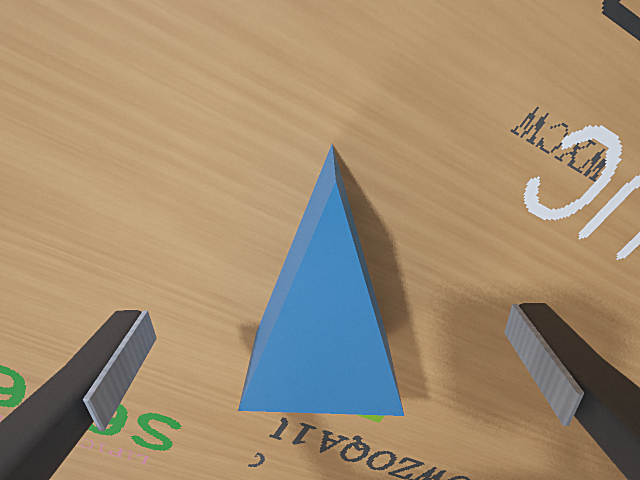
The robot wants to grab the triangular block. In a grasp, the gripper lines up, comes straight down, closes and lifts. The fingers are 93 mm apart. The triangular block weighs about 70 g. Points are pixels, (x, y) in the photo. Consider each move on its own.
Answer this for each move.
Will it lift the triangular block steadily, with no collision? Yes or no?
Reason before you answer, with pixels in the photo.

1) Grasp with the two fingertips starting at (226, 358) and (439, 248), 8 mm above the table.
Way in: clear.
The fingers overlap it by 28 mm from their tips.
Width at the pads: 54 mm
Once gripped, the pads press on it about 10° from head-on.
Weight: about 70 g
Center of mass: (324, 313), 13 mm horizontally from the middle of where it's gripped
The pads can hold that.
Answer: Yes

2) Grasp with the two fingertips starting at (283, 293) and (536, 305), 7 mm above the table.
Way in: a finger hits the triangular block at (270, 363).
Answer: No
